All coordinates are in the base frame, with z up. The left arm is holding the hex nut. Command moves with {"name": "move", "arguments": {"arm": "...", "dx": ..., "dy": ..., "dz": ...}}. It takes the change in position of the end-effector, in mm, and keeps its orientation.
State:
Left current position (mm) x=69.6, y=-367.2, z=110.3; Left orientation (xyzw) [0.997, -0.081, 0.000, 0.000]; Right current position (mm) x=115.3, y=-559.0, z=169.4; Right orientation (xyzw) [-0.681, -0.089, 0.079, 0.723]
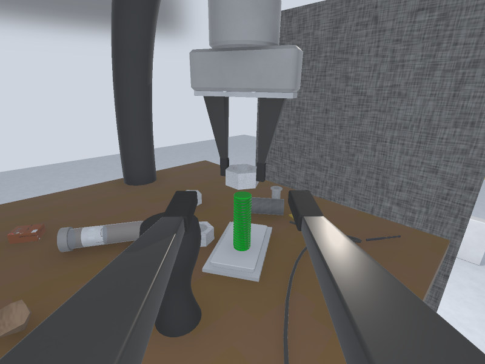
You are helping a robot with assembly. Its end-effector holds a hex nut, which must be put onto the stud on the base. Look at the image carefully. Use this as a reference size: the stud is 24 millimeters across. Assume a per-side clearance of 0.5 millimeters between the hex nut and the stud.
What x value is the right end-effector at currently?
115.3

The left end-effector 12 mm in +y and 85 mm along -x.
{"name": "move", "arguments": {"arm": "left", "dx": -85.0, "dy": 12.0, "dz": 0.0}}

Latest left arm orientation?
[0.997, -0.081, 0.000, 0.000]
